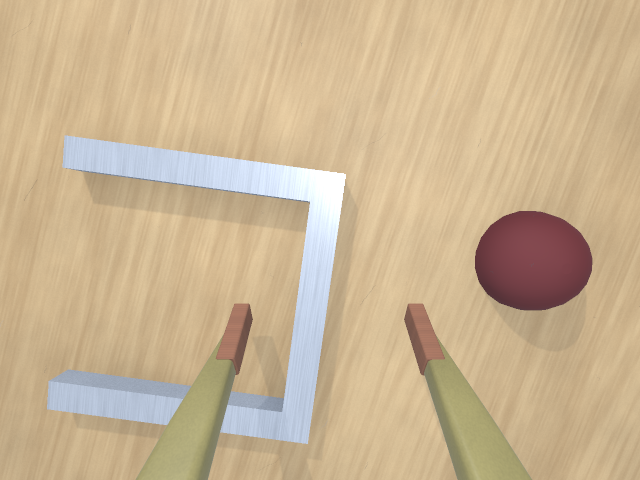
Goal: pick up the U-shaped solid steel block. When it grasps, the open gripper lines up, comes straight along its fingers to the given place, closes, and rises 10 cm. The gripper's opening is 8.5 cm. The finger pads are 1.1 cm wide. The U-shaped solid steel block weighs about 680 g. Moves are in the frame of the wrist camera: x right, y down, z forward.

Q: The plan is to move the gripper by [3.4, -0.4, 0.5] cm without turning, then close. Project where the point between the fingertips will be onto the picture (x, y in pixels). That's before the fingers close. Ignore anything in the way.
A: [387, 302]

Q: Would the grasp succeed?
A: No
